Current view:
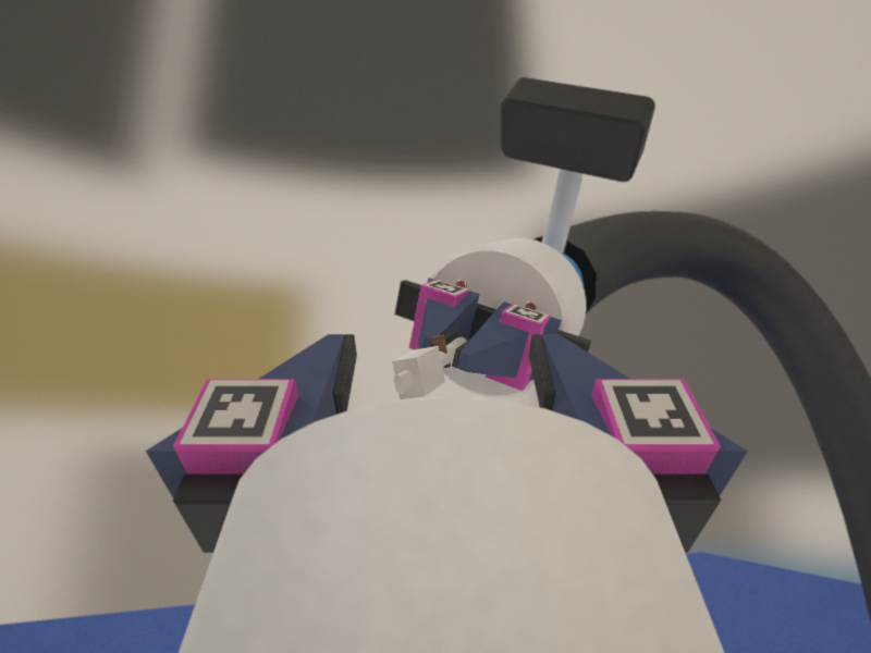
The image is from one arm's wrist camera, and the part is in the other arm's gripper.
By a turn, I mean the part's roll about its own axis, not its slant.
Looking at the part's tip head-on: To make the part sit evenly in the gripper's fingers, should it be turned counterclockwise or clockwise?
Clockwise
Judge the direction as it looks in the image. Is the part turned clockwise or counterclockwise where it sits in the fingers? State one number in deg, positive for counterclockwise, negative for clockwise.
28
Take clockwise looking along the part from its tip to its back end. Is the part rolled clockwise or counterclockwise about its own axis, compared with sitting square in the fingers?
Counterclockwise
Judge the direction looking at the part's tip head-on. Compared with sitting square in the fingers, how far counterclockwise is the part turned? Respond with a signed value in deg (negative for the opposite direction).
28
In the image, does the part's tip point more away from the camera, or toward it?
Toward
